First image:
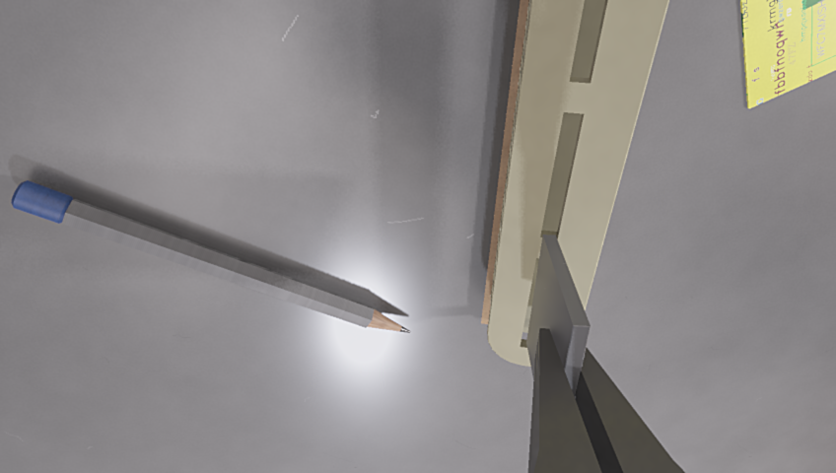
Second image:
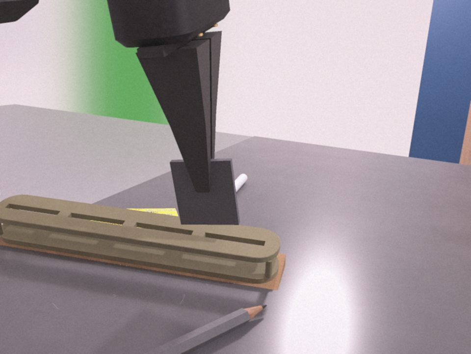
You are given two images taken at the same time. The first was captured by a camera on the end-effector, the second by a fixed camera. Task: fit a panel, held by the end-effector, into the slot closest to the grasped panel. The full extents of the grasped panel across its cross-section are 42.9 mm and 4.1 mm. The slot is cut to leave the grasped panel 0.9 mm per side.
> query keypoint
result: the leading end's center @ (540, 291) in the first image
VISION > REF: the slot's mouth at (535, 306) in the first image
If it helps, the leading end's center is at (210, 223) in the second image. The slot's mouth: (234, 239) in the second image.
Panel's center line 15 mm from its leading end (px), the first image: (547, 317)
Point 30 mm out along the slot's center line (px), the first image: (535, 368)
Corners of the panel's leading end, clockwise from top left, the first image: (542, 234), (555, 234), (537, 343), (526, 342)
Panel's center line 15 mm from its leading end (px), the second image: (207, 204)
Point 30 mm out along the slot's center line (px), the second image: (234, 204)
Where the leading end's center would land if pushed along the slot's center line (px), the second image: (210, 236)
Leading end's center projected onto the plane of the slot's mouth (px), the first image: (539, 270)
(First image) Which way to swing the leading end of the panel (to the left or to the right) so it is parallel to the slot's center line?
Right
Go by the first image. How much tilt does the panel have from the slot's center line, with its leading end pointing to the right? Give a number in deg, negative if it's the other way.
-7
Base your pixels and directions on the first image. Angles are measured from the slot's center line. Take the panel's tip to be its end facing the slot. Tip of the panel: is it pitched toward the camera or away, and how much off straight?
Away, 8°
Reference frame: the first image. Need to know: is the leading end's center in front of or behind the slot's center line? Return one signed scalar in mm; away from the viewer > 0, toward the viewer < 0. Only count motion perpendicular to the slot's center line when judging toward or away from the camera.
-17.2
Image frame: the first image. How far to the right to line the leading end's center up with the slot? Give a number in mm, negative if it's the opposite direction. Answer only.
-1.7
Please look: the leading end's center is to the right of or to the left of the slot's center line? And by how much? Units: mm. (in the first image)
Right, 1.7 mm
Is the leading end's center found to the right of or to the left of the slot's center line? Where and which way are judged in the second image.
Left
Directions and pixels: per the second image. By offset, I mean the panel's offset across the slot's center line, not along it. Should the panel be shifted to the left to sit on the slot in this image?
No
